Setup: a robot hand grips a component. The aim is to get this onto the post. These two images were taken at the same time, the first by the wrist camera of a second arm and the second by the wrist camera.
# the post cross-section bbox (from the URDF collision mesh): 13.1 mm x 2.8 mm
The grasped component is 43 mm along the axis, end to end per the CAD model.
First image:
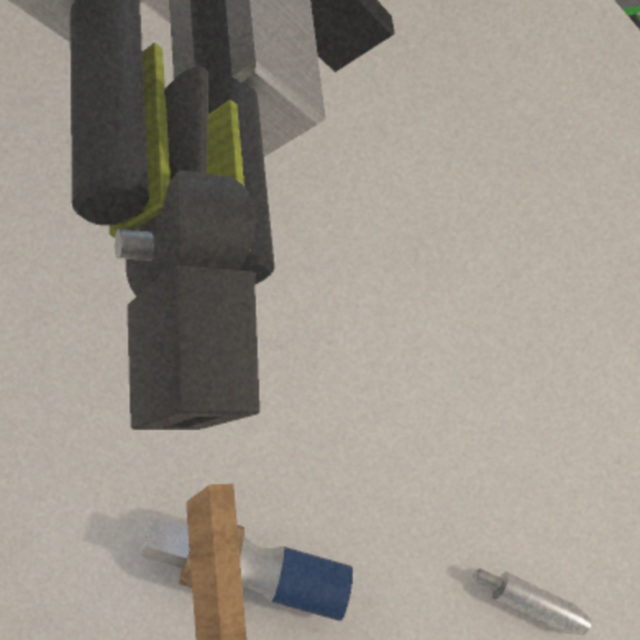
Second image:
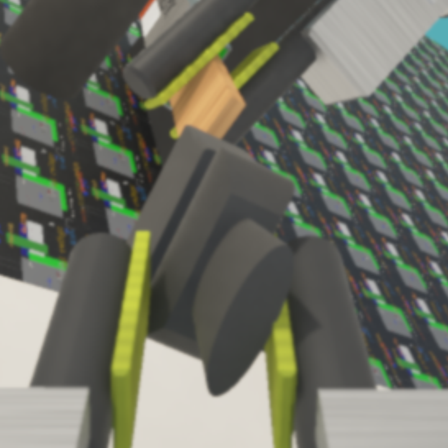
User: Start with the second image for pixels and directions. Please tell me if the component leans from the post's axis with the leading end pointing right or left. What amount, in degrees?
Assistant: Left, 5.5°

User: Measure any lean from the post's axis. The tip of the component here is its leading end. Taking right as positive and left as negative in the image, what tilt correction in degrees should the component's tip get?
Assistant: 5.5°

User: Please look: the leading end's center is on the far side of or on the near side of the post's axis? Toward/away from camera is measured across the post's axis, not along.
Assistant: Far side

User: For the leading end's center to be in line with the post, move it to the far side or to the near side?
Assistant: Near side

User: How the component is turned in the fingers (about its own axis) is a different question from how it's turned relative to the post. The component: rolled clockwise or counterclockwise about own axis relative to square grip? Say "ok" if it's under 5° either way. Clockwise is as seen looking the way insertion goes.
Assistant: Clockwise

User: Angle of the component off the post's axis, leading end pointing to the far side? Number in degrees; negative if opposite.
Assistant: 5.6

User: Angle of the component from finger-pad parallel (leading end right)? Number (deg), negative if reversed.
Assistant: -10.1

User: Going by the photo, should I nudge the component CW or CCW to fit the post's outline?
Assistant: Nudge it 7.4° CW.

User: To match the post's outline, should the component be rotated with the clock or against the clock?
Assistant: with

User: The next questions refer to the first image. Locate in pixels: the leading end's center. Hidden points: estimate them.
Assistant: (191, 422)

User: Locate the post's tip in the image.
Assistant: (208, 493)

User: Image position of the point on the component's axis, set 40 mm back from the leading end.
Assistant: (181, 120)

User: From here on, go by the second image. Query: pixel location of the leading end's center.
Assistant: (185, 201)

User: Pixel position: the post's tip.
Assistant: (214, 133)

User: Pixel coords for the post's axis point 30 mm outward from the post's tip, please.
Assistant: (241, 207)

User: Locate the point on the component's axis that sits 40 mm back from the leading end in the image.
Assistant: (243, 307)

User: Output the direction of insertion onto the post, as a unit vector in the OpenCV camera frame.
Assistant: [-0.13, -0.17, 0.98]

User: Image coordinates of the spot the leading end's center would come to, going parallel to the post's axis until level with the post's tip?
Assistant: (180, 175)

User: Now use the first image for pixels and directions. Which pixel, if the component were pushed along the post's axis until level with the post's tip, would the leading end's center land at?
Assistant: (197, 503)

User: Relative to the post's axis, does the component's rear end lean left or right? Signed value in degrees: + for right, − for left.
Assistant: 2.4

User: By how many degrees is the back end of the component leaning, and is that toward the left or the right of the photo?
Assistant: 2.4°, toward the right.
